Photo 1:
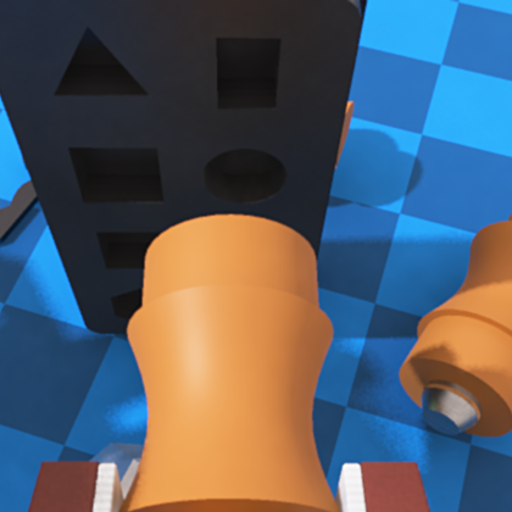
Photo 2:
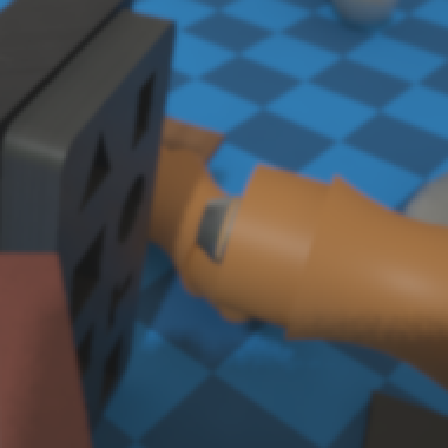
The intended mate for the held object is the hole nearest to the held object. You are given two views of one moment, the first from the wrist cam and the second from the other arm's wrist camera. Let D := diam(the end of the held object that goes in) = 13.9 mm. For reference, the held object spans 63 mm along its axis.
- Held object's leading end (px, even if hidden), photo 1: (230, 231)
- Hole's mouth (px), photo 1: (244, 177)
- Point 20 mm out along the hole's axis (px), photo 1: (245, 268)
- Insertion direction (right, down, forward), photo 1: [0.00, -0.89, 0.45]
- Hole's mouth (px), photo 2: (131, 209)
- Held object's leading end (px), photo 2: (203, 222)
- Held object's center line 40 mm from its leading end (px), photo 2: (424, 293)
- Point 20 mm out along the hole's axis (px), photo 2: (225, 240)
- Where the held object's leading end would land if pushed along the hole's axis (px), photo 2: (129, 198)
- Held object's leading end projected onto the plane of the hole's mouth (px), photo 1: (231, 160)
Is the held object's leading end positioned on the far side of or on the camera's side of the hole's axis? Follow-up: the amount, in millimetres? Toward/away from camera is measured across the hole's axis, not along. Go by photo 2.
Camera's side, 5 mm
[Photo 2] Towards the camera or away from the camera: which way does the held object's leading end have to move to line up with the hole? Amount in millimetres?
Away, 5 mm
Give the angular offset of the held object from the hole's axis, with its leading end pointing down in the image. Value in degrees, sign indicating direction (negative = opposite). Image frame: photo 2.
0
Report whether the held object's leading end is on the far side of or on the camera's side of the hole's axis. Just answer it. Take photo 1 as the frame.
Camera's side
